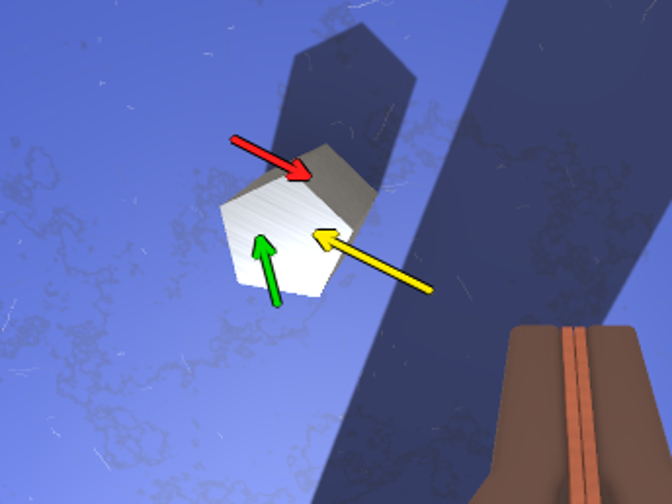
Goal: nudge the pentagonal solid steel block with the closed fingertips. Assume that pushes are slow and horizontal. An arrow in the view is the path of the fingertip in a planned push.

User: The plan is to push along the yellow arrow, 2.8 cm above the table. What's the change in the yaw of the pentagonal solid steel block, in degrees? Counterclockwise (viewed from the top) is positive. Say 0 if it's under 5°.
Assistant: 0
